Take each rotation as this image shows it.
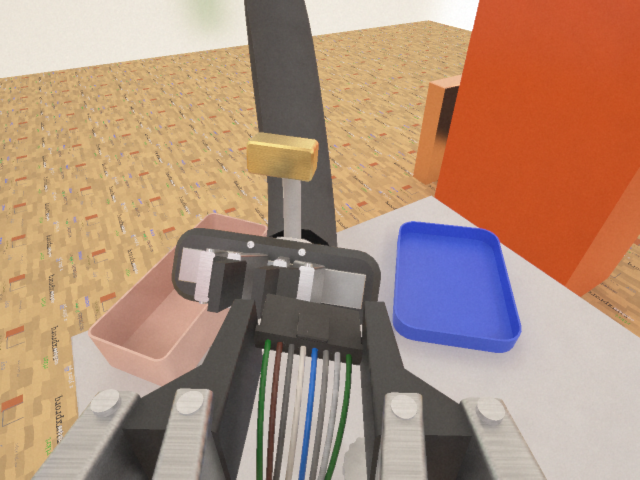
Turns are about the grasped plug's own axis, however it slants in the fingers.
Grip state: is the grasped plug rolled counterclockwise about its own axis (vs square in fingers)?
No
